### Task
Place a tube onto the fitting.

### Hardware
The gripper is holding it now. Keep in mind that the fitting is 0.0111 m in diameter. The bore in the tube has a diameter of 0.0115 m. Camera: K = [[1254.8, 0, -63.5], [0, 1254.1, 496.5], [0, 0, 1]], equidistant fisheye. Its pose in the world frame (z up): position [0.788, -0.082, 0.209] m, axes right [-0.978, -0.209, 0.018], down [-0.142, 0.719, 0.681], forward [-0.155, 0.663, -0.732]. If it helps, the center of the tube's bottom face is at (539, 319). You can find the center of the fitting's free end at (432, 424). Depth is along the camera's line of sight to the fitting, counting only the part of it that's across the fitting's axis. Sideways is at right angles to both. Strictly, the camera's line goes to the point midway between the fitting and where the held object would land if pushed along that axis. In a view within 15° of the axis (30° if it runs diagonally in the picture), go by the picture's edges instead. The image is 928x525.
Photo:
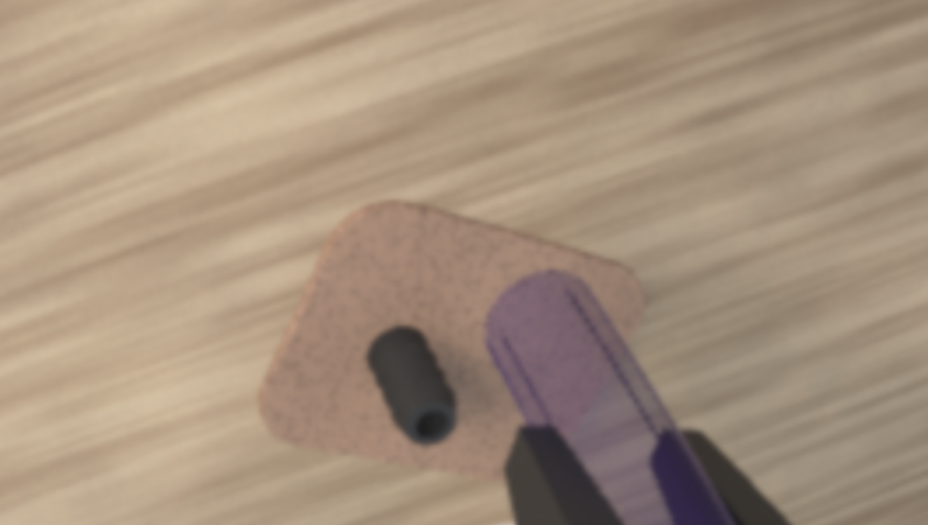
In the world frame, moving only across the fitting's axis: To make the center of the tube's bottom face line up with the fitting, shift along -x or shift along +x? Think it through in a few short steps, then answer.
Move right ≈ -21.4 mm, along [-0.64, -0.77, 0.00]
Move farther from the camera ≈ 20.7 mm, along [-0.77, 0.64, 0.00]
x: -21.4 × -0.64 + 20.7 × -0.77 = -2.2 mm
=> -x
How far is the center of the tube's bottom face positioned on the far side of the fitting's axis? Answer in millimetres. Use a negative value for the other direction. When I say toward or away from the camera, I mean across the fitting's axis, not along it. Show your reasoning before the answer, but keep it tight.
Leading end at (539, 319), fitting at (432, 424)
Gap along the axis ≈ 13.3 mm
Pushed straight on, it lands at (504, 265)
Its miss has a component of 102.2 px closer to the camera
Scale that way ≈ 4.95 px/mm
Offset = 102.2 / 4.95 = 20.6 mm
=> -20.6
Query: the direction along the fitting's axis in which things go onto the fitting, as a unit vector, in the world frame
[0.00, 0.00, -1.00]
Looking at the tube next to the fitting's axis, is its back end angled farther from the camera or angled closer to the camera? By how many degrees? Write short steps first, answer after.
If it were straight, the tube would be seen about 43° from end-on
It's seen about 43° from end-on
Its back end leans 43 - 43 = 0°
=> 0°
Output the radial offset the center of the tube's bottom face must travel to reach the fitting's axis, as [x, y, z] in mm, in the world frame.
[-2.3, 29.7, 0.0]
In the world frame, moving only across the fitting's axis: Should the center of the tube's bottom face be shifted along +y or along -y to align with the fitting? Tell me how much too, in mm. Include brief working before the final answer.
Move right ≈ -21.4 mm, along [-0.64, -0.77, 0.00]
Move farther from the camera ≈ 20.7 mm, along [-0.77, 0.64, 0.00]
y: -21.4 × -0.77 + 20.7 × 0.64 = 29.7 mm
=> +y, 29.7 mm
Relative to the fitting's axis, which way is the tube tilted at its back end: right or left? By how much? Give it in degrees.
Left, 1°
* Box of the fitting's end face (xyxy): [406, 403, 457, 445]
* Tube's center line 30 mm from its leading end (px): (625, 470)
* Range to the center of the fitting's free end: 19.9 cm
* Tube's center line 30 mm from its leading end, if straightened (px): (629, 468)
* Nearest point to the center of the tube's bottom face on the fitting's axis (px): (458, 482)
